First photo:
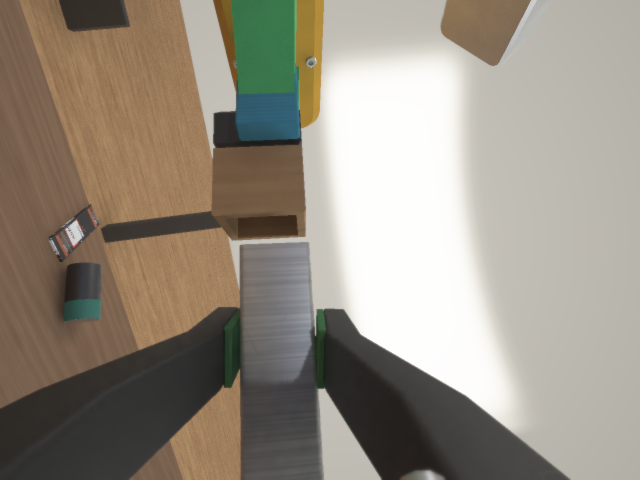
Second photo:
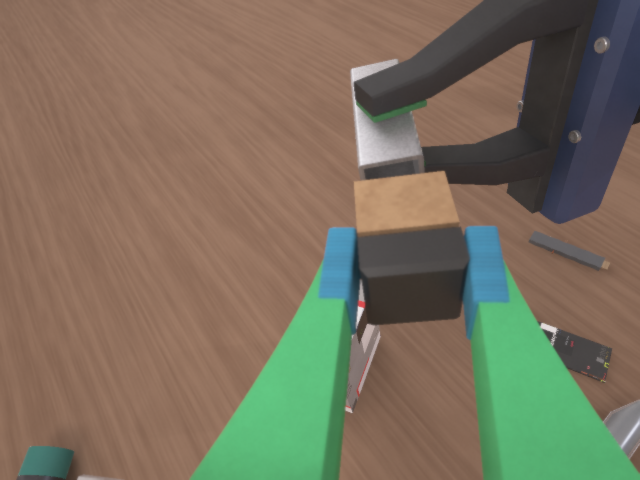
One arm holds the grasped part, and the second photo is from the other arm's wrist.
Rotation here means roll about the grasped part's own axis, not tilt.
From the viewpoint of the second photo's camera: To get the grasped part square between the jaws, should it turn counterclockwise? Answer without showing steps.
No

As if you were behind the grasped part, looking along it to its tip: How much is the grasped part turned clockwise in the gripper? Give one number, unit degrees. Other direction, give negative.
4

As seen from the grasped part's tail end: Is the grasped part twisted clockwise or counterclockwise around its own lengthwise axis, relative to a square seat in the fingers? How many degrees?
4° clockwise

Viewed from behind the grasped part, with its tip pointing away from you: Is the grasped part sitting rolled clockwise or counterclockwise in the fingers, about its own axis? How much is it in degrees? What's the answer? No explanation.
4° clockwise
